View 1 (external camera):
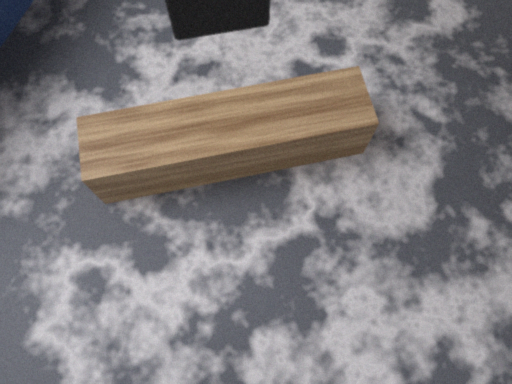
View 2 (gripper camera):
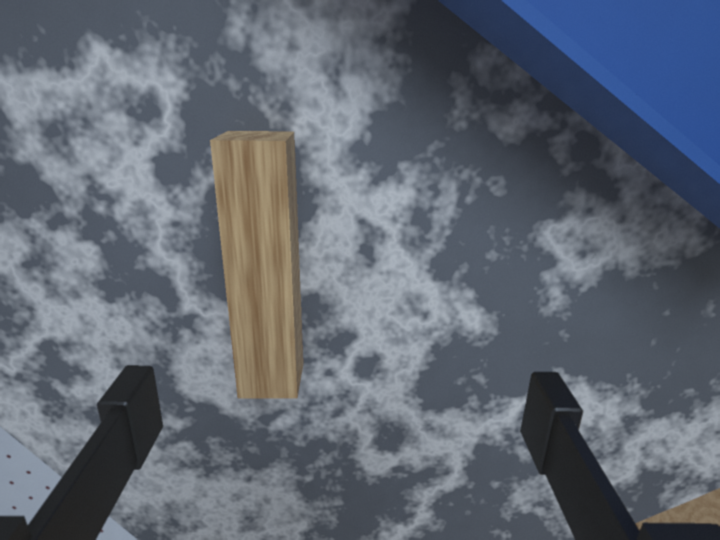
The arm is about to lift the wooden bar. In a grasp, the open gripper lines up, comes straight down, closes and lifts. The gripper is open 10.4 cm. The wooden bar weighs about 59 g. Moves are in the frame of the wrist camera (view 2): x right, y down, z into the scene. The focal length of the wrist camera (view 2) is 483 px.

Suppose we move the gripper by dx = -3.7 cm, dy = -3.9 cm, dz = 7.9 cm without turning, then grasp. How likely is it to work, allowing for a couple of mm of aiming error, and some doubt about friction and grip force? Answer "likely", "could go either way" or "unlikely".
likely

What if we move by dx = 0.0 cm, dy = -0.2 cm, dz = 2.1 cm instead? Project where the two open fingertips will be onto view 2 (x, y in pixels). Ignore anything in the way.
[186, 374] and [502, 379]

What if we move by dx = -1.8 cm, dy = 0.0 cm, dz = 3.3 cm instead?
[148, 372] and [443, 377]
